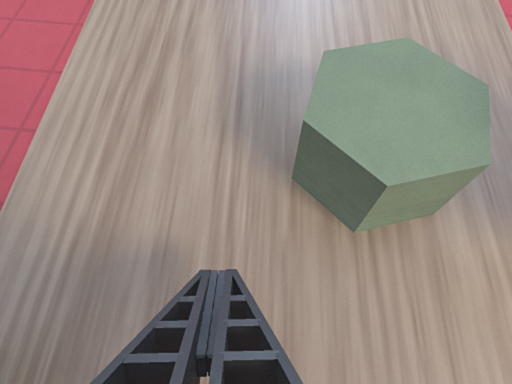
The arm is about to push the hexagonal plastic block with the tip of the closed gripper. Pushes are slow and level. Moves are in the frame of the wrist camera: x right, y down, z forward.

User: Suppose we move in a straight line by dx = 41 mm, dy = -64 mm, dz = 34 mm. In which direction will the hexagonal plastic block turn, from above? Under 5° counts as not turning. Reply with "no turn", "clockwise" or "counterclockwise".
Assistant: clockwise

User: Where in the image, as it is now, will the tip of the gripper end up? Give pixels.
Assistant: [328, 101]
